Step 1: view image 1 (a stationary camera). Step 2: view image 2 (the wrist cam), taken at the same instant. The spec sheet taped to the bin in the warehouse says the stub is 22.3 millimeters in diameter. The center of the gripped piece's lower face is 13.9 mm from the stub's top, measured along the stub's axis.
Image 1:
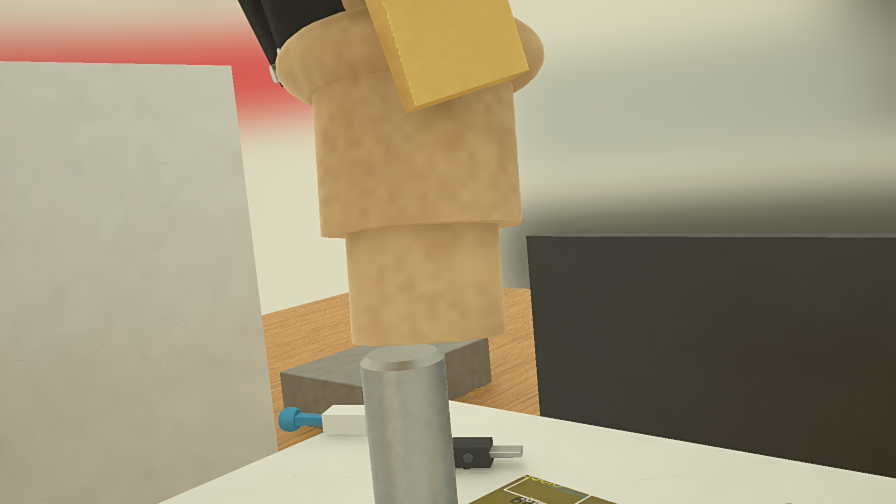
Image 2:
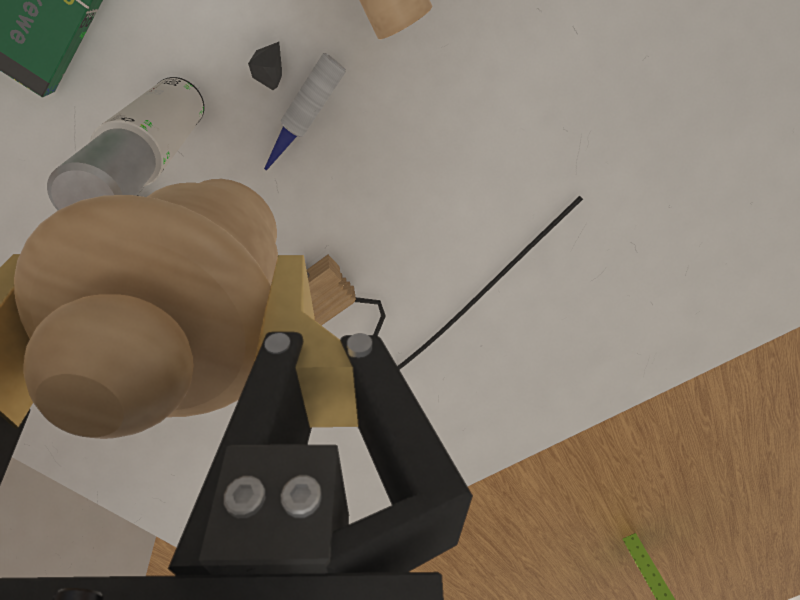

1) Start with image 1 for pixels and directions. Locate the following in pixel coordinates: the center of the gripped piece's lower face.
(429, 337)

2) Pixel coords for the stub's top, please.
(401, 352)

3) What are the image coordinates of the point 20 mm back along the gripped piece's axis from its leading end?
(422, 240)

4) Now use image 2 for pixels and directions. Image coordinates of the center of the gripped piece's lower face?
(227, 227)

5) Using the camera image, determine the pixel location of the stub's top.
(84, 198)

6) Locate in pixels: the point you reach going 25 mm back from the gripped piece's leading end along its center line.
(201, 259)

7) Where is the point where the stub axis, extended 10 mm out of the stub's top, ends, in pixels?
(72, 210)

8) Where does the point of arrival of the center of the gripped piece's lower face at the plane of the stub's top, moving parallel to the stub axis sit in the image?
(232, 210)

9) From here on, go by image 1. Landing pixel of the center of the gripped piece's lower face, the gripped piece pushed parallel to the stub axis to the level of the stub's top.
(435, 402)

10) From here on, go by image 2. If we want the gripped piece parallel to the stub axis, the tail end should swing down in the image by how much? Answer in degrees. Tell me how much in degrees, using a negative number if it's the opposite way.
4.5

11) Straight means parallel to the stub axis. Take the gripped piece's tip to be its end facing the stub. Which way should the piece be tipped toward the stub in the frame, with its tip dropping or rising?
rising

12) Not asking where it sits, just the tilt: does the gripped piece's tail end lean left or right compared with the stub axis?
Left

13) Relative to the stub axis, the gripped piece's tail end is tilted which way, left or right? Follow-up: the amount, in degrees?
8.3° left

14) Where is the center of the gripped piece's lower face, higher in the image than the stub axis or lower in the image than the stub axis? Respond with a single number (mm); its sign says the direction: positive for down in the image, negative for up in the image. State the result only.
7.3

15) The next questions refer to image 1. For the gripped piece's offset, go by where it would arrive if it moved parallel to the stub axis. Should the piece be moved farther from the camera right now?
Yes

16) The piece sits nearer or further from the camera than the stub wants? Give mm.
Nearer, 45.3 mm.
